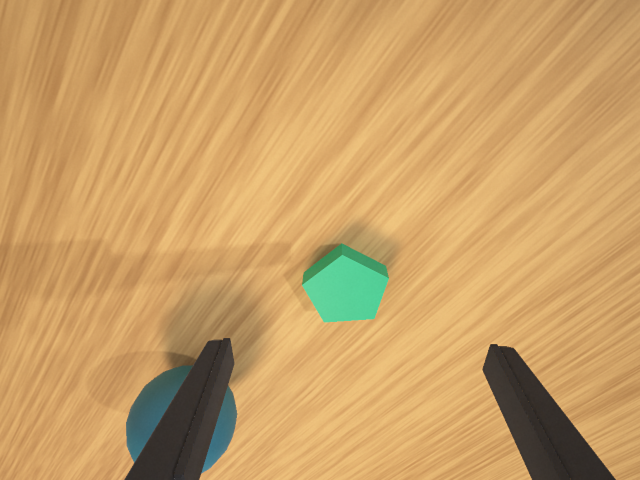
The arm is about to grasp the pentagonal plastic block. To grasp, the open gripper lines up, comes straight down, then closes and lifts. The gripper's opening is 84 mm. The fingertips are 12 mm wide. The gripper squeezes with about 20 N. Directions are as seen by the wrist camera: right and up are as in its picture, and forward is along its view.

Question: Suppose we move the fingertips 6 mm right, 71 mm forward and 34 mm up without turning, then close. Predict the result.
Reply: A finger catches its edge, and pushes it aside.

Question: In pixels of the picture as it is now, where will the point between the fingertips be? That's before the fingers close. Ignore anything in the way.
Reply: (355, 246)

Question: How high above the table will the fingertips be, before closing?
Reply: 4 mm

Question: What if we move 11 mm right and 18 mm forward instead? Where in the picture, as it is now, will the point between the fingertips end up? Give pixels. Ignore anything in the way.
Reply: (382, 338)

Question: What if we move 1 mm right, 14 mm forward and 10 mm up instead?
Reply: (357, 315)

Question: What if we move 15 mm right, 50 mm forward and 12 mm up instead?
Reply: (379, 294)

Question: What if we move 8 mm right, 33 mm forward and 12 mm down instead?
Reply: (367, 357)

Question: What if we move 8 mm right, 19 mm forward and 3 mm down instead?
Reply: (373, 345)

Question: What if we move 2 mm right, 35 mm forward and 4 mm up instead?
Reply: (352, 317)

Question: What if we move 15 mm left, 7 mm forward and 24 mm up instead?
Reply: (313, 279)
